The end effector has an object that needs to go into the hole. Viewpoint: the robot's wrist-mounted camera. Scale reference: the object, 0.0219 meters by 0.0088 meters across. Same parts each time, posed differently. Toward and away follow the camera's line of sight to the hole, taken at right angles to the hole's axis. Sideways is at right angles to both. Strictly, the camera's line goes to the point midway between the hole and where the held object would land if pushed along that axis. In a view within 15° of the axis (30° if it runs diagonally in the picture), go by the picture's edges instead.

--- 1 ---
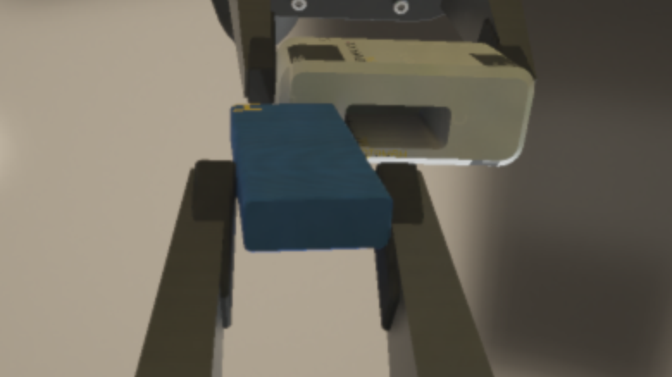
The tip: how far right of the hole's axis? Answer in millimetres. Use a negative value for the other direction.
-22.0
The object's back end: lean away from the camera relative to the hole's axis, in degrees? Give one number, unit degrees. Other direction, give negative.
1.5
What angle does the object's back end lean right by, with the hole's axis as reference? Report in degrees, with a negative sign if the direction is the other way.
3.3
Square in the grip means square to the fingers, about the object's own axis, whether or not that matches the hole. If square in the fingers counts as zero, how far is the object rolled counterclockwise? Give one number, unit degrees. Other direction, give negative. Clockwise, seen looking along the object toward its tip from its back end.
0.0
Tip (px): [282, 123]

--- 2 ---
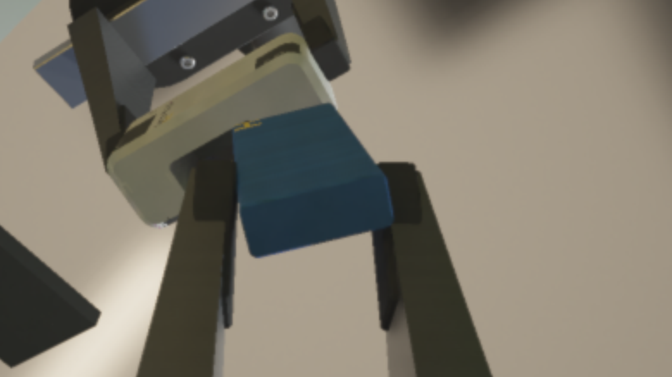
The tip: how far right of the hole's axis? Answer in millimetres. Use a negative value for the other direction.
13.9
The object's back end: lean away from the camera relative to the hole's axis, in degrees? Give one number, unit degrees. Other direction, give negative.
-3.6
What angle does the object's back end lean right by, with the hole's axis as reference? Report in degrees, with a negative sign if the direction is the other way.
4.6
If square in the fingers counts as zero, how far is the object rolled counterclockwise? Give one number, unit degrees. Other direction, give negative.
13.7
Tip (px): [286, 133]

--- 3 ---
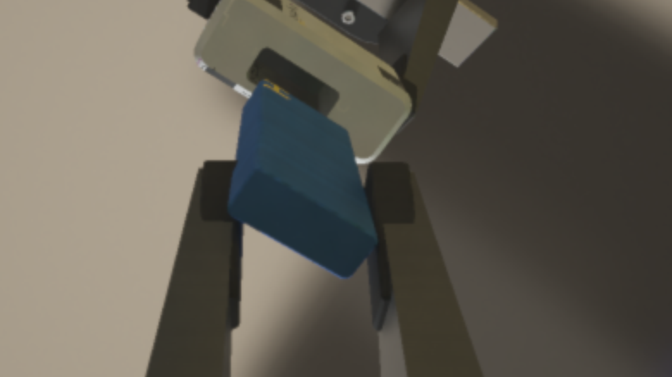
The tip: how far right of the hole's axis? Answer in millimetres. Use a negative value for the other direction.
0.1
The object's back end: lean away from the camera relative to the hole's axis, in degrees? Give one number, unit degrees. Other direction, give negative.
0.1
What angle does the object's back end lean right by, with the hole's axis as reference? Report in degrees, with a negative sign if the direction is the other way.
0.2
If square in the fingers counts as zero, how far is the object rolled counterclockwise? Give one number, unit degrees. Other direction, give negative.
-31.7
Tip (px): [295, 121]
